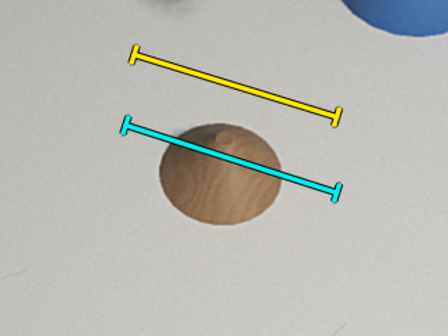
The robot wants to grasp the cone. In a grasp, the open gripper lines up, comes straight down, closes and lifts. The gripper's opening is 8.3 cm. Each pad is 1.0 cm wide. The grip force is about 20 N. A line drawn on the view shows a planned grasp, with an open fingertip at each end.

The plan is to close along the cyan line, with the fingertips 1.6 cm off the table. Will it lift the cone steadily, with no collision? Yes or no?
No
